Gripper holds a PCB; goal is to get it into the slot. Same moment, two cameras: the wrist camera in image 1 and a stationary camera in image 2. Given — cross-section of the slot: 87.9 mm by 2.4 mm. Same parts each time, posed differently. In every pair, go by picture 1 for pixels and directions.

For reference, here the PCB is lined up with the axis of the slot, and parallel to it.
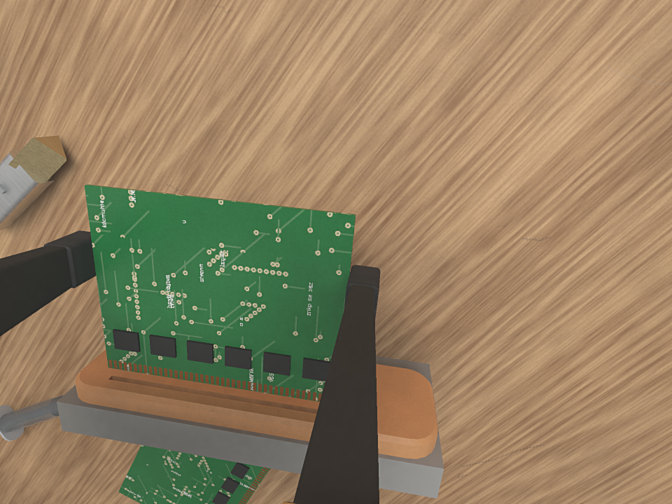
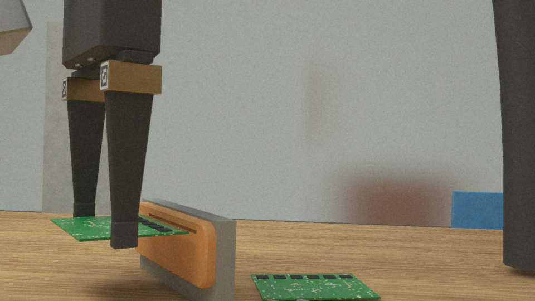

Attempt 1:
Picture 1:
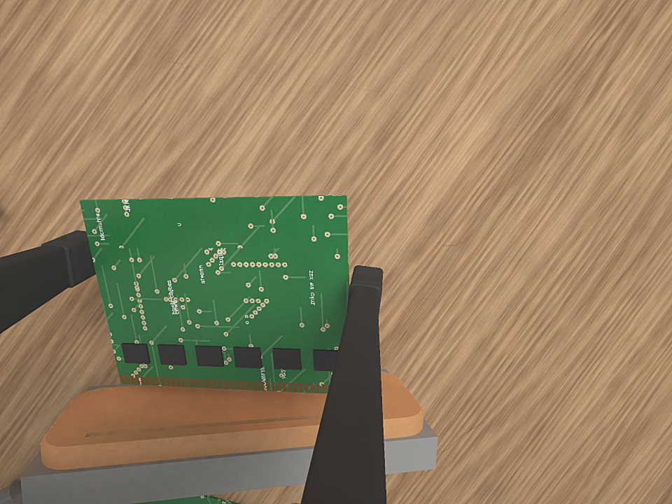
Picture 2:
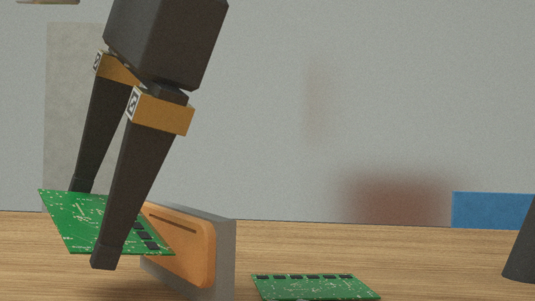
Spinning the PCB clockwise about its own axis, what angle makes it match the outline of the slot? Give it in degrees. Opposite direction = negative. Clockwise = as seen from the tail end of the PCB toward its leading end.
-19
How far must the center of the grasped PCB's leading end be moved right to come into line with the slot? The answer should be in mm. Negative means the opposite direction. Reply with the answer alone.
-4.8
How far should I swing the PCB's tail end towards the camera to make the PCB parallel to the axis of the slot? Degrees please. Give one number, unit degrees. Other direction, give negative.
-7
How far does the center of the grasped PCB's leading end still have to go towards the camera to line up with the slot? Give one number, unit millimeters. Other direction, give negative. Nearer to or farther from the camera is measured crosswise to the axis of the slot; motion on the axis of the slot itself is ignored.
0.7
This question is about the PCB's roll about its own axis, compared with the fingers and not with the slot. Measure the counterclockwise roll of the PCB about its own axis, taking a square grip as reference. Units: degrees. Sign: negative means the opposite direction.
0

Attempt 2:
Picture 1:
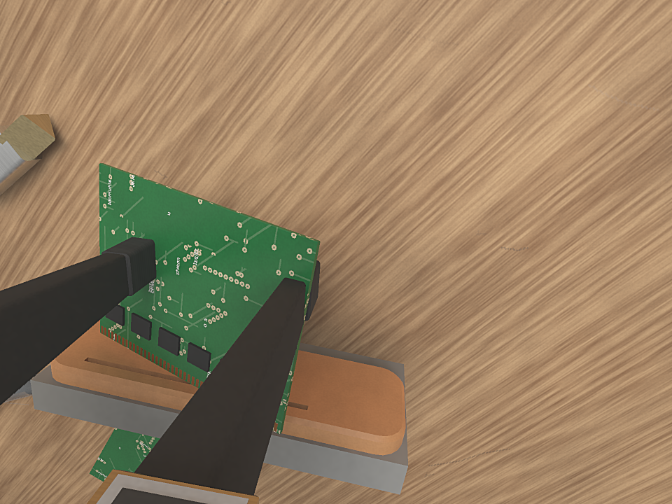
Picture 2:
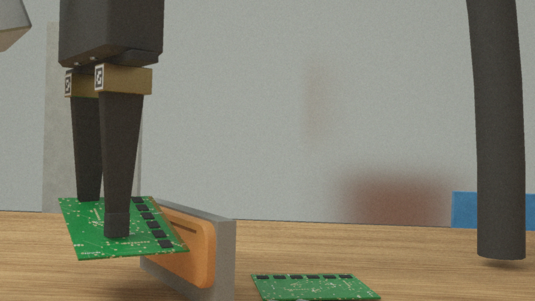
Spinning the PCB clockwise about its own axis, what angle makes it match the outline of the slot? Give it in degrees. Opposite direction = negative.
-18
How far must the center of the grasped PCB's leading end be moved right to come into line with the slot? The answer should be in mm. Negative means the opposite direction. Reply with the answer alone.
4.2
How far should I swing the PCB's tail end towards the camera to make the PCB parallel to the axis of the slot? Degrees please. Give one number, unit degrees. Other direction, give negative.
-1
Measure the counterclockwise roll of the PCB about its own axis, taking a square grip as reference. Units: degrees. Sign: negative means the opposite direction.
-18

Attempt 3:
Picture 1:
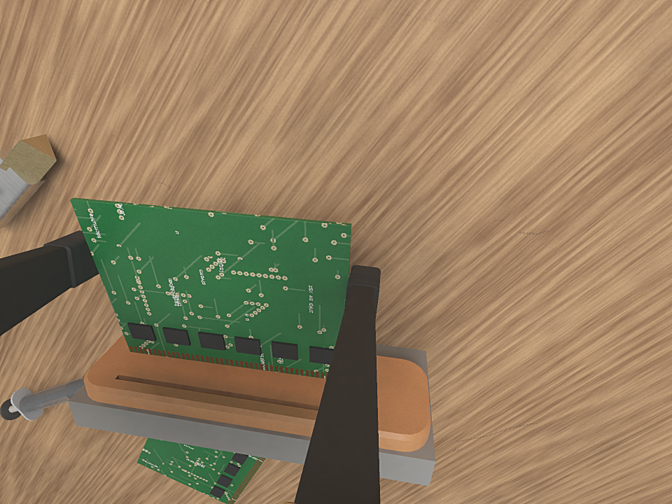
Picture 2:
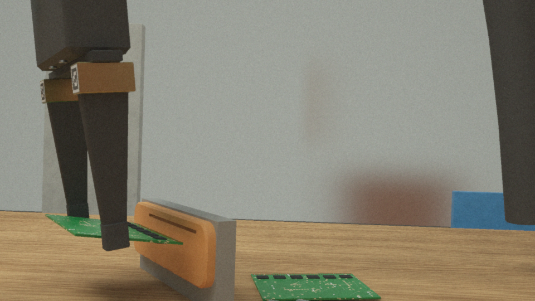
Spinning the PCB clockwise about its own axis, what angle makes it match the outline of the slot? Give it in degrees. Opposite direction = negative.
0
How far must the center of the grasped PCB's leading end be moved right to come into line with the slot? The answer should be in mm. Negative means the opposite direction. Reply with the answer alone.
-5.5
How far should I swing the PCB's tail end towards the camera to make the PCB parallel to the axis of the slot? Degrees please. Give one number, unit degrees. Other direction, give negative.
-8
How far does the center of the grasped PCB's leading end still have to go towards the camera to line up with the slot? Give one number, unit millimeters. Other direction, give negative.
5.7
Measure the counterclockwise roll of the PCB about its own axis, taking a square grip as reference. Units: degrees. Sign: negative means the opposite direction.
0

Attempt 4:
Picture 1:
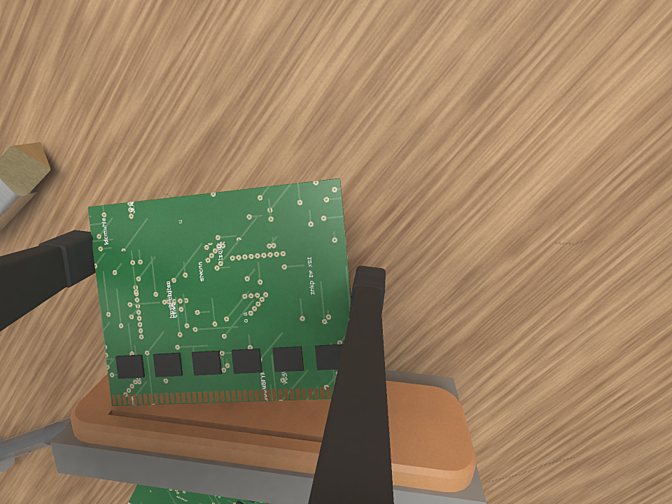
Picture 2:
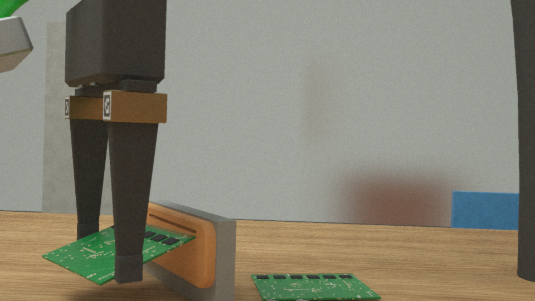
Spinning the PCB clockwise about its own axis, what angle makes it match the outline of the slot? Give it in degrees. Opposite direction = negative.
-2
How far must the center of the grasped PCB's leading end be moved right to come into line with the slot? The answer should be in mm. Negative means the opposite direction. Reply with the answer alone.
0.6
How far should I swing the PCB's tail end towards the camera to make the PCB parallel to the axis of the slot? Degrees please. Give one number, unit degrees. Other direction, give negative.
20
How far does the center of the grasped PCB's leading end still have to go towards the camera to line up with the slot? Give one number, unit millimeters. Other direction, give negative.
3.1
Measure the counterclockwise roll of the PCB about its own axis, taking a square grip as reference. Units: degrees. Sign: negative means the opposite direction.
-2

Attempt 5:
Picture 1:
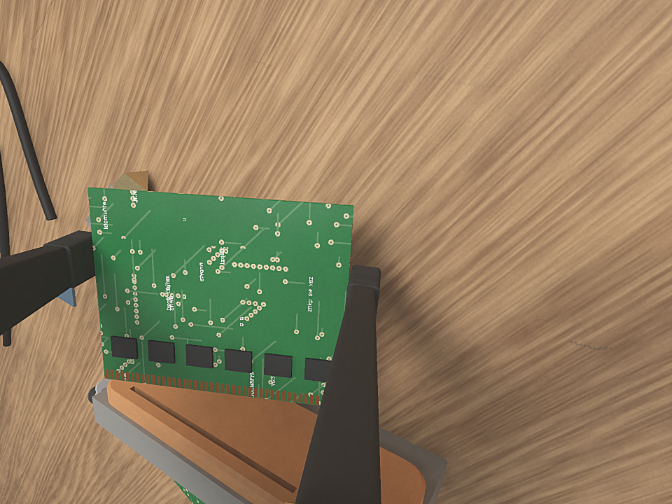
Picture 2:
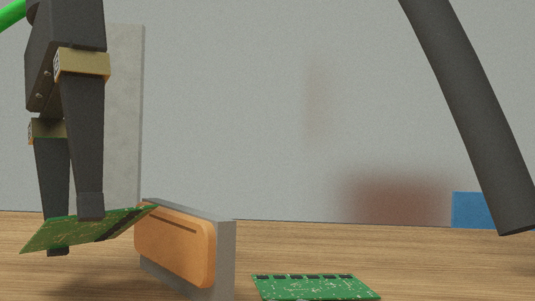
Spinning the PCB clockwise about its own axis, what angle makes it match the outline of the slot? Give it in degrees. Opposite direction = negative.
23
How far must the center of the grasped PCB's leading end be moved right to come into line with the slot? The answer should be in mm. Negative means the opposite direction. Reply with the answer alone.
-6.1
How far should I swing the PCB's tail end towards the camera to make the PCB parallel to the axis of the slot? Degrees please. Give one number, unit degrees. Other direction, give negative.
6
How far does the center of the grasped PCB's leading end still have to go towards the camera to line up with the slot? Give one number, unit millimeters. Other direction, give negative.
-6.7
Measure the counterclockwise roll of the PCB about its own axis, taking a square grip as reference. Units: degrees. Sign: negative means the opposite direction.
0
